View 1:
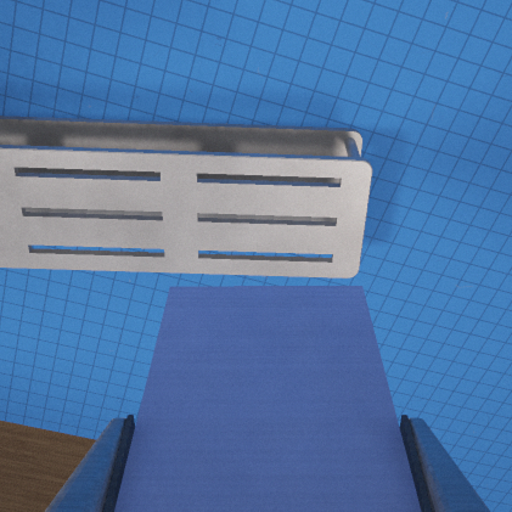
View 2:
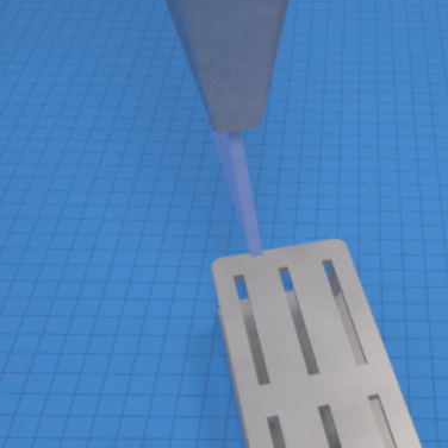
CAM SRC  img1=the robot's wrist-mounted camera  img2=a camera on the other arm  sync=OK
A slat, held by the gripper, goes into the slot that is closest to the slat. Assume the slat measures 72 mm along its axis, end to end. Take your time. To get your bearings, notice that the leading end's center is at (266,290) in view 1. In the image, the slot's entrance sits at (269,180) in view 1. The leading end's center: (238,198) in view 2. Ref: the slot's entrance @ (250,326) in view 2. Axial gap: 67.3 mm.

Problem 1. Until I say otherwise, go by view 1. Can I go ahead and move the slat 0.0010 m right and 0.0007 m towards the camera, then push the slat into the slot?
No. Tilt the slat's rear end 3.5 degrees away from the camera, pivoting on its leading end. Twist it 2.2 degrees clockwise, as seen from its rear end. Then make that move, and guide it straight in.
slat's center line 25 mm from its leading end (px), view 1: (266,348)
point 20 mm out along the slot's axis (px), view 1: (269,206)
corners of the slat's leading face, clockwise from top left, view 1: (170,285), (362,285), (361,295), (170,295)
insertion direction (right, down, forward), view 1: [0.00, -0.46, 0.89]
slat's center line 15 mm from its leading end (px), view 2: (231,163)
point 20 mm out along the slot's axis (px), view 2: (246,292)
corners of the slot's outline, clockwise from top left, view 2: (233,275), (243,274), (270,383), (258,385)
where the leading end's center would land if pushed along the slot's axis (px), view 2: (252,328)
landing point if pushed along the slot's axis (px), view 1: (266,181)
